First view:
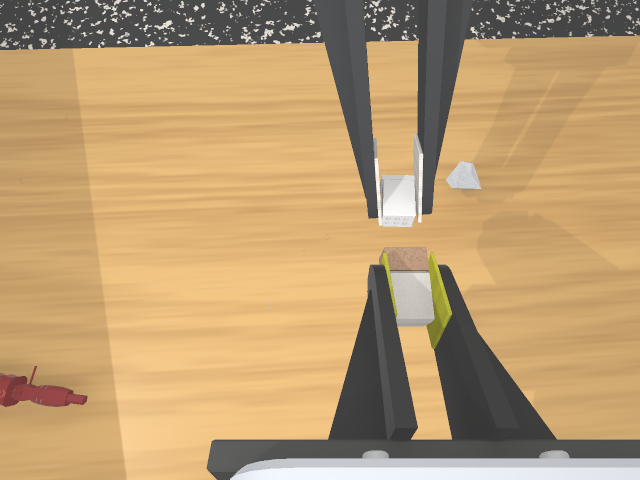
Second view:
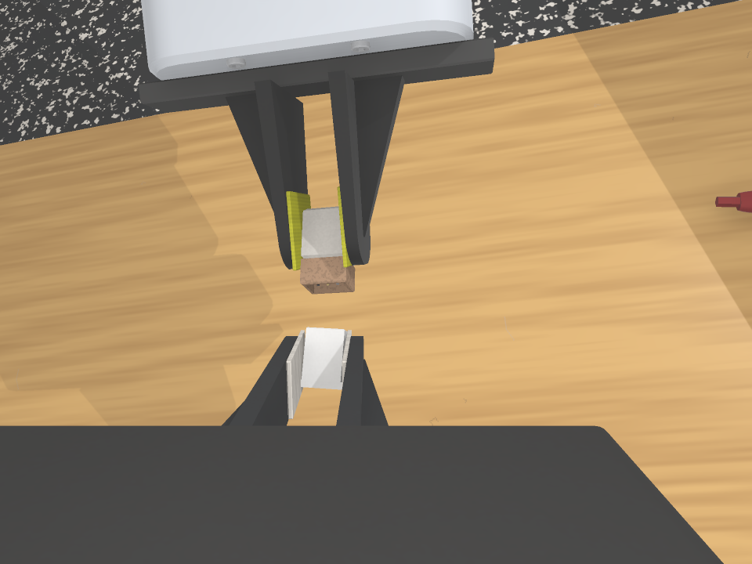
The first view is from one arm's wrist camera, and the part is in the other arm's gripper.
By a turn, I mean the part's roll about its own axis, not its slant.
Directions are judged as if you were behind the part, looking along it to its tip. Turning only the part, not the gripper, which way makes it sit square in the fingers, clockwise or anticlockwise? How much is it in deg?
clockwise, 6.1°
